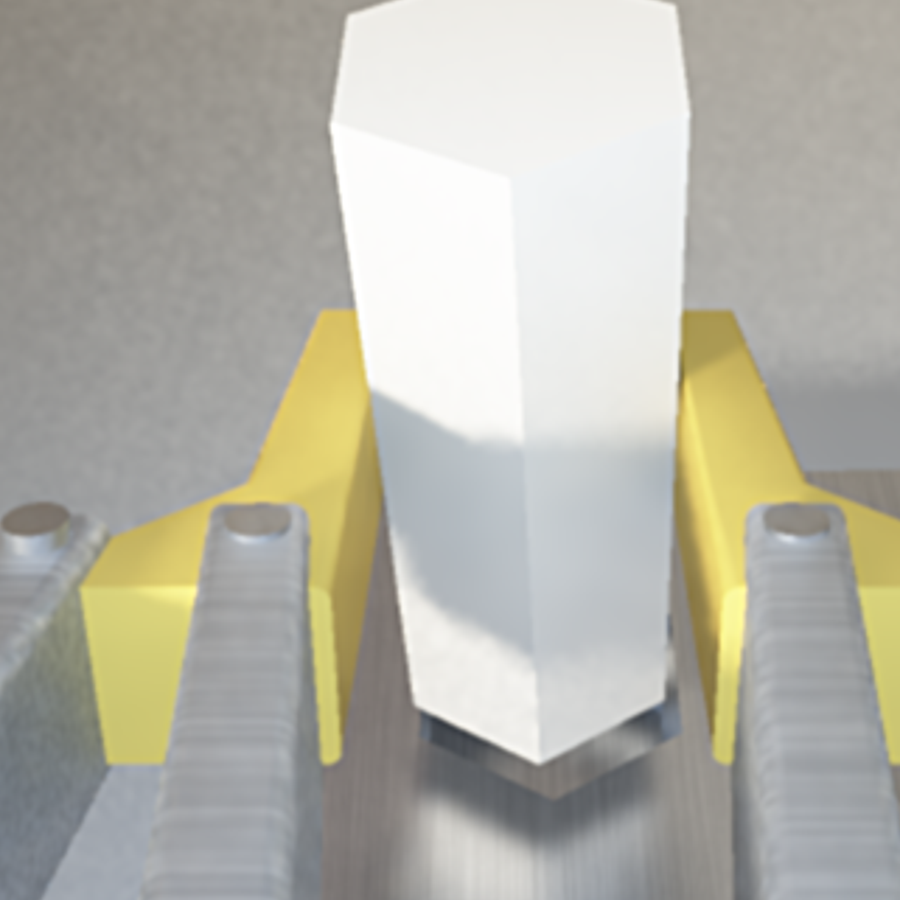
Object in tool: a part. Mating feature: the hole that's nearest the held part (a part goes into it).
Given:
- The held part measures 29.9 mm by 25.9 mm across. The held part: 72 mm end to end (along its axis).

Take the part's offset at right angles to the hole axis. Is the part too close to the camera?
Yes.

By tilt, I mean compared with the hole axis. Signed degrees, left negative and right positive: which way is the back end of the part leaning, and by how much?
-2°

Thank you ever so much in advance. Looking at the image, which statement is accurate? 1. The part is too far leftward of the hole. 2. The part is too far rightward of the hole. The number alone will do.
1

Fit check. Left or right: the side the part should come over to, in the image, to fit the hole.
Right

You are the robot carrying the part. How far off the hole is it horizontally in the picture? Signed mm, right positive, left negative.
-1.2 mm
